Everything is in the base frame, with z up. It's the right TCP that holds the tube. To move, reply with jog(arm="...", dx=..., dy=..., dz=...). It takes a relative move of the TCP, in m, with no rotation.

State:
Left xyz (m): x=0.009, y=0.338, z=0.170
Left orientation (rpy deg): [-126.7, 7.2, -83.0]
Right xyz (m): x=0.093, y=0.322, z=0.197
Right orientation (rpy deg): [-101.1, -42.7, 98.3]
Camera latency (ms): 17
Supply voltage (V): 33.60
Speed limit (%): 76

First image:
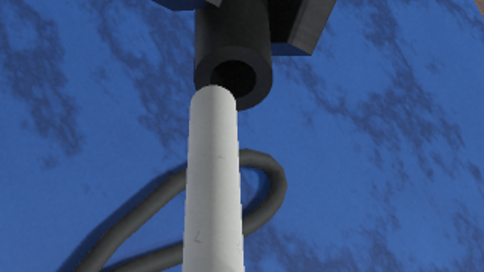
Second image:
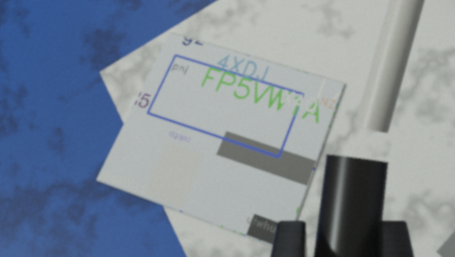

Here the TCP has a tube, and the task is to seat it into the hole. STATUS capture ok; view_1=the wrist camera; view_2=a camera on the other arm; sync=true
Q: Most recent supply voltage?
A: 33.60 V

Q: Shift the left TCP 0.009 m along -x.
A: jog(arm="left", dx=-0.009, dy=0.000, dz=0.000)
